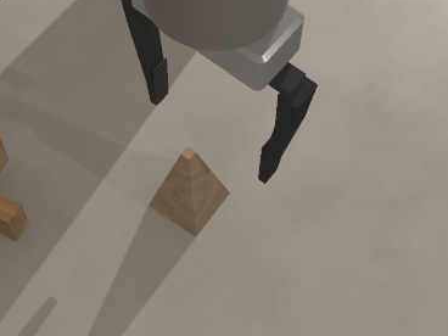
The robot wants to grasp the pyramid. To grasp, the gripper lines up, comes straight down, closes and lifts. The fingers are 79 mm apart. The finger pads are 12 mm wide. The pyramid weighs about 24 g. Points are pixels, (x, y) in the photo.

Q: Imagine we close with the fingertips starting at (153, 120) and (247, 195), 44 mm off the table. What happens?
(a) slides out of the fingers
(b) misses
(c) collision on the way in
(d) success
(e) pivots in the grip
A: d
